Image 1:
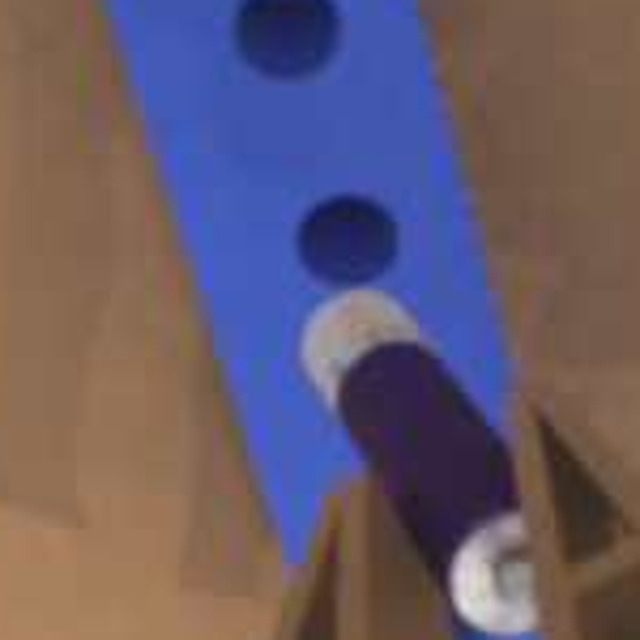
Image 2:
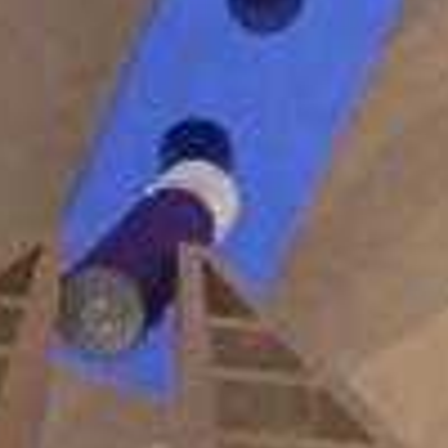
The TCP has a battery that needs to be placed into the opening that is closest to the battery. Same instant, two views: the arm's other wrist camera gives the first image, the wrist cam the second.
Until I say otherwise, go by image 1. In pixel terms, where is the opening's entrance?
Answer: x=347, y=241
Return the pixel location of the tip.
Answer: x=356, y=341
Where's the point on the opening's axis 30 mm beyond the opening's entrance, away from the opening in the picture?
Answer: x=360, y=393
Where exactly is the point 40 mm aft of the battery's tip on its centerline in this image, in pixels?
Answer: x=497, y=546
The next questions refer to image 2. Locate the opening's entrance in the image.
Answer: x=196, y=154
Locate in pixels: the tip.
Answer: x=198, y=199
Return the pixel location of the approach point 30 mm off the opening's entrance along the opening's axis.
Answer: x=199, y=222
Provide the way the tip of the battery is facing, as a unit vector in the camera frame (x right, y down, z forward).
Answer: [0.32, -0.23, 0.92]
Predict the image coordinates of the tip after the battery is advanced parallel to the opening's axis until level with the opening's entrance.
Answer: x=196, y=154
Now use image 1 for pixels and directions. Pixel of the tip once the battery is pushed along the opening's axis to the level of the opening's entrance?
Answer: x=347, y=241
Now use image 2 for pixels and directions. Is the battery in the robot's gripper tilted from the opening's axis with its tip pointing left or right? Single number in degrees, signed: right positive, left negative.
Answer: 14.2
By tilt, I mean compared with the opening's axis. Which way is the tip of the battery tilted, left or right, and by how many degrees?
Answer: Right, 14.2 degrees
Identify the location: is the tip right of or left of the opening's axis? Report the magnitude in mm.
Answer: 0.0 mm
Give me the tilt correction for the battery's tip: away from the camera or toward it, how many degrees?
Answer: Toward the camera, 2.8°
